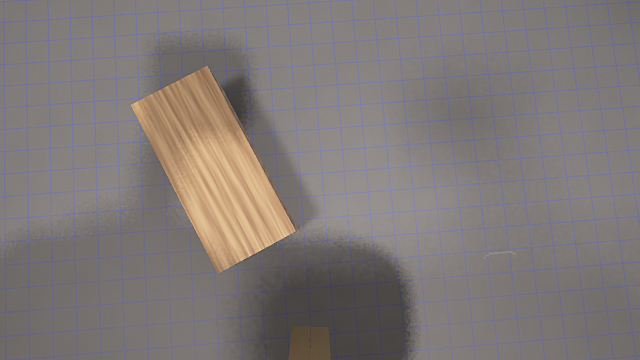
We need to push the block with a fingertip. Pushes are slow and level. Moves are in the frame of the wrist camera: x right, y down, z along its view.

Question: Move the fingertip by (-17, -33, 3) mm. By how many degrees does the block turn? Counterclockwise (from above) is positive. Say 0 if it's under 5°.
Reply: 0

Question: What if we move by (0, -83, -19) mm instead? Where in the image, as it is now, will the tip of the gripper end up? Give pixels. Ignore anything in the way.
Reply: (308, 76)
